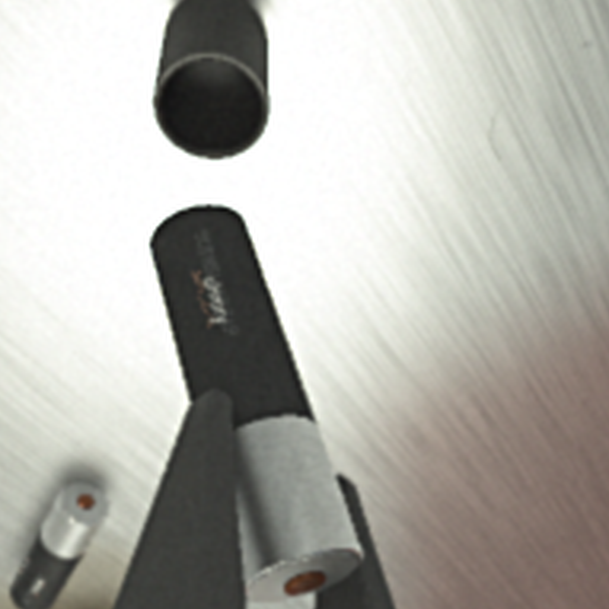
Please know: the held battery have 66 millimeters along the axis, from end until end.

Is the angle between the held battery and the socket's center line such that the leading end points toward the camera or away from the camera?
toward
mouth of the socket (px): (211, 110)
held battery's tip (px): (198, 236)
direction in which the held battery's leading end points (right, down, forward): [-0.30, -0.84, 0.46]
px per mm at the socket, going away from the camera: 4.3
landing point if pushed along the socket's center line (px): (208, 107)
